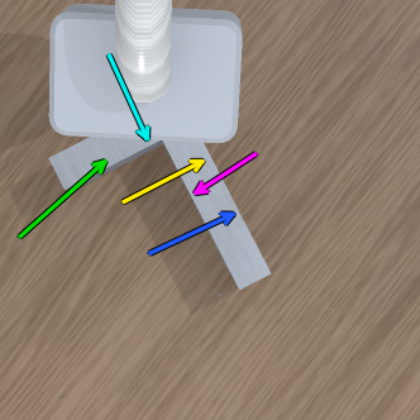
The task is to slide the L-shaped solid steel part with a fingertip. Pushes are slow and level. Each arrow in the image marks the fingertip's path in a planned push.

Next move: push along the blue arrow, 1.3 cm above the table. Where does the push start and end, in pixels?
From (150, 253) to (232, 214)

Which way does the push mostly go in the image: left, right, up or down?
right

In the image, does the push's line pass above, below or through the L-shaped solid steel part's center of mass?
Below it

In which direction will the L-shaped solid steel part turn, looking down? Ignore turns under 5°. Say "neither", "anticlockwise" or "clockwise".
anticlockwise
